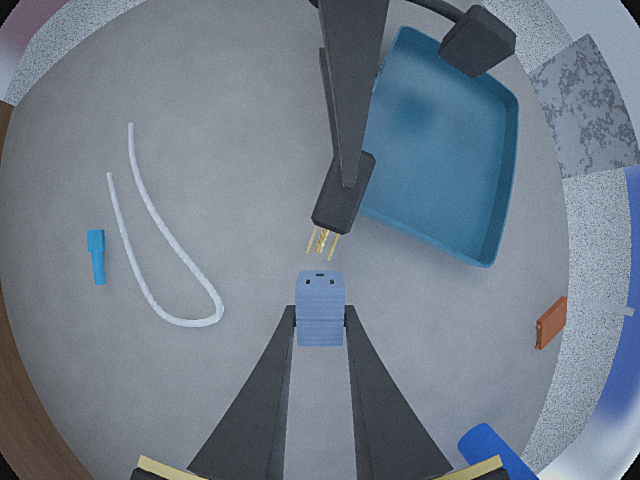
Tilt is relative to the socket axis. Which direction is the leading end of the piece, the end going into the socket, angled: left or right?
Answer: left
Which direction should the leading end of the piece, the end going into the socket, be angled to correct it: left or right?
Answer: right
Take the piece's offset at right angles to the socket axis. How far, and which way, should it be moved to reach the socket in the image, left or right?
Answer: 1.4 mm right
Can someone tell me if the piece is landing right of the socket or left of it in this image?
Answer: It's landing left of it.
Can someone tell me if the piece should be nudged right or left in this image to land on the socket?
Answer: It should be nudged right.
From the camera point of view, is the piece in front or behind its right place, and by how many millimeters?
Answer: Behind, 12.0 mm
